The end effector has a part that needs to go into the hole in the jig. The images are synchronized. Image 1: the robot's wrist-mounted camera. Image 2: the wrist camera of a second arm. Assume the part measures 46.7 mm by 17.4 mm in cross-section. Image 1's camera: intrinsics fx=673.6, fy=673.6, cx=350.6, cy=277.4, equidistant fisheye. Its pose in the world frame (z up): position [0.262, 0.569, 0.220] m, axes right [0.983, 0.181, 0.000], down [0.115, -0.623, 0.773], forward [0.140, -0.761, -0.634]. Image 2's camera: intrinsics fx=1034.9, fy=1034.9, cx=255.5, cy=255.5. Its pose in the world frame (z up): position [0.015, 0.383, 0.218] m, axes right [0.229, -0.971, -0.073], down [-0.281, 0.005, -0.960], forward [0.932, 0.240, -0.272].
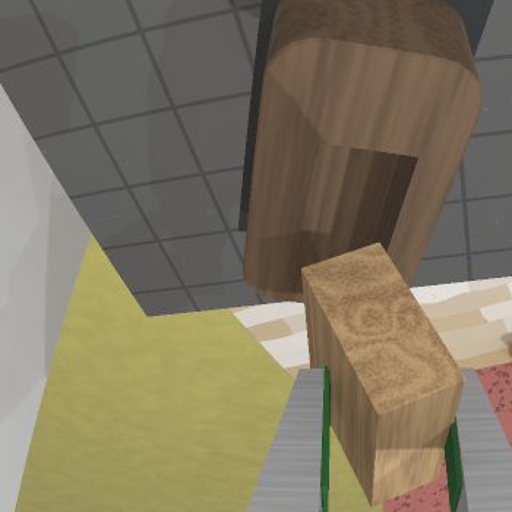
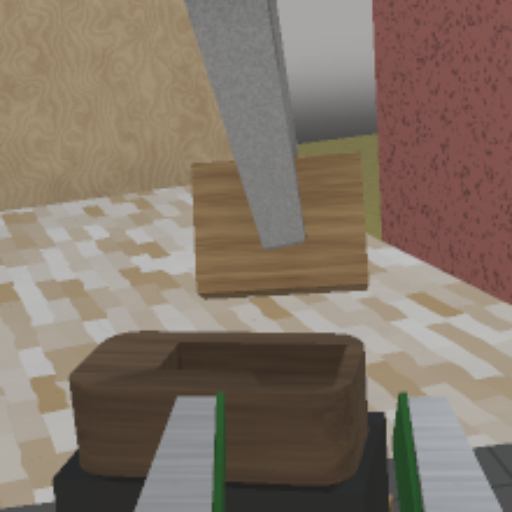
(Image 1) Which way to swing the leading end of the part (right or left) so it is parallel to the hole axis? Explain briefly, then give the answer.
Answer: Leading end at [342, 321]
30 mm back along its center line: [399, 428]
If it were straight, that would be at [340, 439]
The difference has a component of 58.9 px right
At about 4.83 px/mm, that's 58.9 / 4.83 = 12.2 mm
Its rear end leans asin(12.2 / 30) = 24° that way, so its leading end points left
So: right

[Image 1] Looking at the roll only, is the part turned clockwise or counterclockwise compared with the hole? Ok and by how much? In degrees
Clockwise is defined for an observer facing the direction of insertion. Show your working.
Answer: Across its leading end, its midline runs from [307, 334] to [376, 309]
Matched to the hole, that would run from [307, 330] to [375, 313]
So it's rolled about 10° counterclockwise
So: 10° counterclockwise

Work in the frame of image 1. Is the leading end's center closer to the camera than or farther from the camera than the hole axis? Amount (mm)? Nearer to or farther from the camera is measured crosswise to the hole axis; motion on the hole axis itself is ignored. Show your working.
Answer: Image 1: leading end at [342, 321], hole at [347, 231]
Image 2: leading end at [283, 292], hole at [253, 356]
Let g be the gap along the axis, d the offset away from image 1's camera, and s the offset to the right in image 1
s ≈ -1.1 mm
In image 1 it looks 20.8 mm out along the axis: 0.73 g + 0.69 d = 20.8
In image 2 it looks 9.8 mm across the axis (right is positive): 1.0 d + 0.09 s = 9.8
Solving: g = 19.1 mm, d = 9.9 mm
So: 9.9 mm farther
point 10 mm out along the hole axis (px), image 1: [347, 263]
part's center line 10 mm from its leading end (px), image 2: [282, 256]
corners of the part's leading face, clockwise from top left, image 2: [196, 293], [369, 283], [367, 290], [204, 299]
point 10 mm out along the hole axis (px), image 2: [250, 323]
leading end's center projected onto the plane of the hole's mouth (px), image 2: [288, 356]
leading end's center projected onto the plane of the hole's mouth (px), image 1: [342, 258]

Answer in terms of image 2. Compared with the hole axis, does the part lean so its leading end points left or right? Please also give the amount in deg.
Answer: 1° left
